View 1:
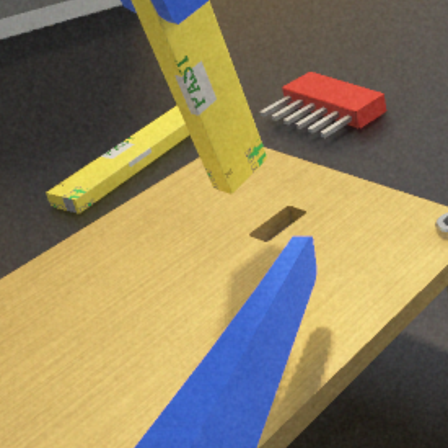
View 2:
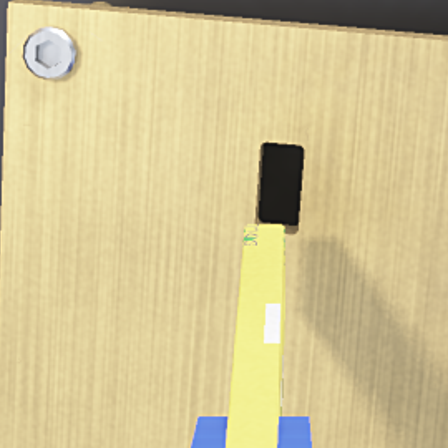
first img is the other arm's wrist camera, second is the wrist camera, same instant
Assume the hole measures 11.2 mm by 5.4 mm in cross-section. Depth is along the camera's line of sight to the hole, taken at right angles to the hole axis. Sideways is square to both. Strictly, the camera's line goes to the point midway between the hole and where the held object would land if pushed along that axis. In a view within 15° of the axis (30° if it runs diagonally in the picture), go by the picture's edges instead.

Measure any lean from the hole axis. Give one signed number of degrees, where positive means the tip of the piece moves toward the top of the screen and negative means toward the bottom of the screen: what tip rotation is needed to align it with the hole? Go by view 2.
-11
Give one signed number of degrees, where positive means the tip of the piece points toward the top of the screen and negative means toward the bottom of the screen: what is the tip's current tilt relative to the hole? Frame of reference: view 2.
11
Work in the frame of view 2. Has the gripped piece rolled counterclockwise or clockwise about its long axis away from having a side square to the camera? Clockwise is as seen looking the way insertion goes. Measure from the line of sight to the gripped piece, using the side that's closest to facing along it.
Counterclockwise
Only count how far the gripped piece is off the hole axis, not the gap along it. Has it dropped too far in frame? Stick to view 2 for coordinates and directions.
Yes
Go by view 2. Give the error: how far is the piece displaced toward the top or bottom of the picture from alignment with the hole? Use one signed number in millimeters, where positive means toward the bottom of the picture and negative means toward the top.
+5.5 mm
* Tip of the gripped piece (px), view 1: (240, 172)
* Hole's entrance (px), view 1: (278, 223)
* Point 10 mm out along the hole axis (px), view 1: (268, 180)
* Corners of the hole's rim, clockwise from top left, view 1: (247, 235), (288, 204), (308, 211), (267, 242)
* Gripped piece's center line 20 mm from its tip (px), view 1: (206, 88)
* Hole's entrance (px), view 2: (279, 188)
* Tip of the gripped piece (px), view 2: (265, 266)
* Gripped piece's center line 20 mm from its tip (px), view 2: (260, 354)
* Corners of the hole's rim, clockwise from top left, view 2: (260, 141), (305, 145), (298, 235), (254, 231)
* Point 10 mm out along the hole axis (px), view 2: (272, 208)
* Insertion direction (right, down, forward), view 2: [0.07, -0.24, 0.97]
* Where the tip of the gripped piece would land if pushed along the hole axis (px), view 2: (276, 232)
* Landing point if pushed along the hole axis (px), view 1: (257, 238)
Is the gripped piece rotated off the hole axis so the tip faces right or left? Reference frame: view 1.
Right
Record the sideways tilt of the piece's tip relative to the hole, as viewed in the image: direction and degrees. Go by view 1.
Right, 5°
